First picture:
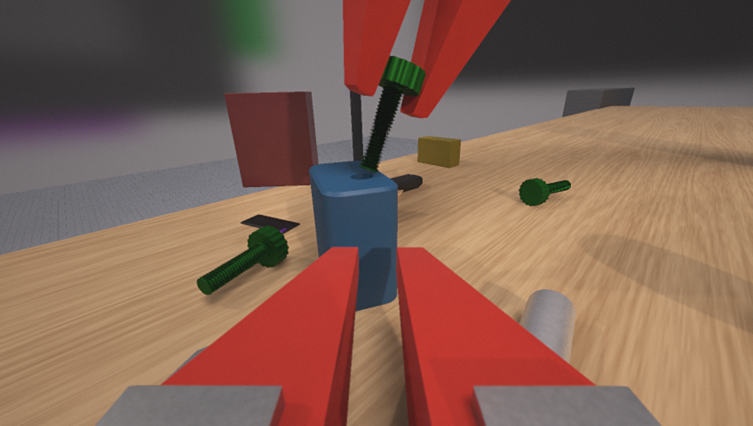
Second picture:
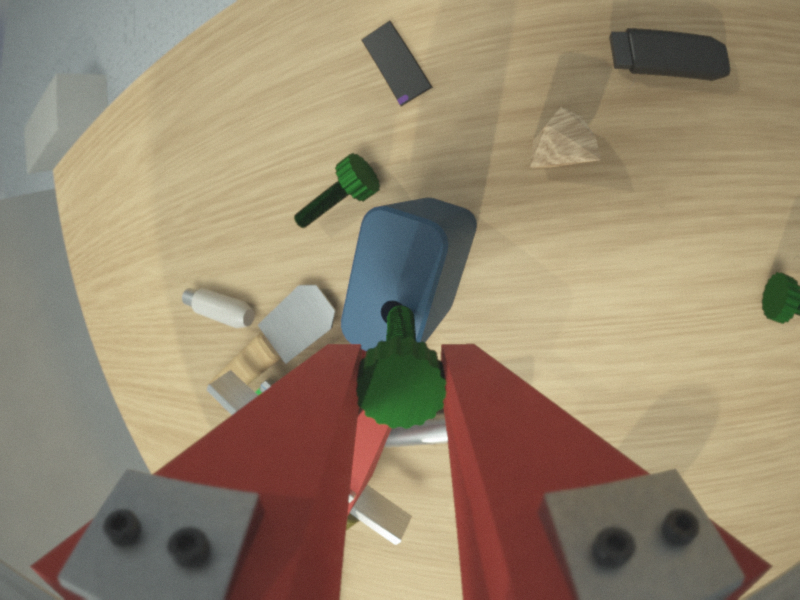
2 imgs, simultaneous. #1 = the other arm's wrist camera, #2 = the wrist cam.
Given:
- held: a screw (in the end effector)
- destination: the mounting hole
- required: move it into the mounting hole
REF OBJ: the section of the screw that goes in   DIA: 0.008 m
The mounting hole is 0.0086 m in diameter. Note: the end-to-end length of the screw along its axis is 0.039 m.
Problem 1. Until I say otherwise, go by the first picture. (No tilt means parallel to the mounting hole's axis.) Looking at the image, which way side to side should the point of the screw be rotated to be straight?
Right
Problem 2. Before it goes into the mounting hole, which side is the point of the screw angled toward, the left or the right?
It's angled toward the left.
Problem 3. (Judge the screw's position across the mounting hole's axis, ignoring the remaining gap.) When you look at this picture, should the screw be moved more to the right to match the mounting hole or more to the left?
left
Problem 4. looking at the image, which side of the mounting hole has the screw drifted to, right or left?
right
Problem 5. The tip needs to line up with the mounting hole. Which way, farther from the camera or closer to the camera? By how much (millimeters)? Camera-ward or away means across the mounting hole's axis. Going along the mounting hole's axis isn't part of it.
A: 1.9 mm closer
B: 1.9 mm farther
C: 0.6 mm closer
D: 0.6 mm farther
A
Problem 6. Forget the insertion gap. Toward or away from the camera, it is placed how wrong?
Too far away from the camera
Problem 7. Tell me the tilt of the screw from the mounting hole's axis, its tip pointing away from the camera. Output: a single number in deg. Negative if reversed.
-8
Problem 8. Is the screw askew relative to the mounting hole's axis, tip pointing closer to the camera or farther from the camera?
closer
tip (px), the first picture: (368, 169)
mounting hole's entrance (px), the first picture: (361, 176)
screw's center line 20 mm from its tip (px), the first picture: (384, 117)
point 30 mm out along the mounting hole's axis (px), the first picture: (357, 91)
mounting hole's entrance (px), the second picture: (393, 313)
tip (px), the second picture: (401, 317)
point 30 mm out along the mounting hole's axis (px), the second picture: (346, 355)
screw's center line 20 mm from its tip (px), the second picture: (401, 350)
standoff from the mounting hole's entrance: 2.3 mm
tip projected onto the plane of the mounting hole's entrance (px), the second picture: (403, 314)
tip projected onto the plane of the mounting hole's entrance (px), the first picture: (368, 175)
